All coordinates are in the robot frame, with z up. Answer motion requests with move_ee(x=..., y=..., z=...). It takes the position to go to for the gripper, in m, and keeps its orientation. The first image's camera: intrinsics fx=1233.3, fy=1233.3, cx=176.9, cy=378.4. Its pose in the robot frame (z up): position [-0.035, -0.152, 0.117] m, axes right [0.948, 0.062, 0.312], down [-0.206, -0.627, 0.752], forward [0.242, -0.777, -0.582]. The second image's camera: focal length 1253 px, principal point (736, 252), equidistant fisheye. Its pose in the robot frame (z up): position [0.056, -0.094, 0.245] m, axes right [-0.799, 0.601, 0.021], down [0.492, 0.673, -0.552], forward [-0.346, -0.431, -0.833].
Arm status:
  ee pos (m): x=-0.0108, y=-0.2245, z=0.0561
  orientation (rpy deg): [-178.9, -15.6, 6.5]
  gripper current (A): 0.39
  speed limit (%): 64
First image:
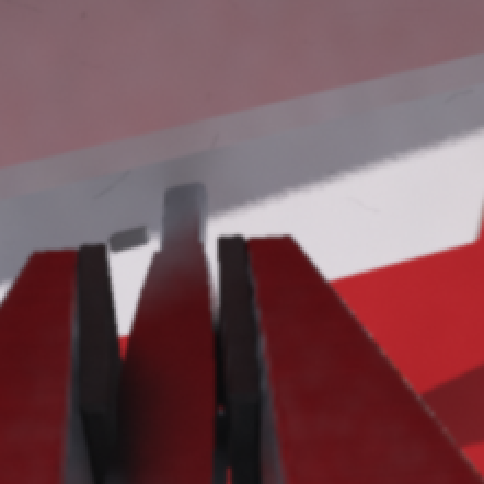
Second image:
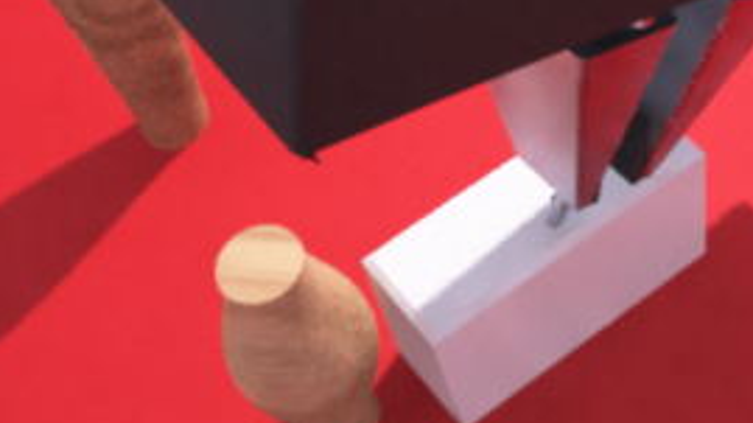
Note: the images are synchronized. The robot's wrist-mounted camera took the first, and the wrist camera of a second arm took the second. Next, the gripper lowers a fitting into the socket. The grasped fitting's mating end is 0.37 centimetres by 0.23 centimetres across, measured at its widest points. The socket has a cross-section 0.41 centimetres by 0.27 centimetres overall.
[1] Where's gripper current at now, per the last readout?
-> 0.39 A

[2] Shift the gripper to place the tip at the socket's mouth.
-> move_ee(x=-0.0155, y=-0.2303, z=0.0547)

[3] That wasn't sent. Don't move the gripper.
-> move_ee(x=-0.0108, y=-0.2245, z=0.0561)
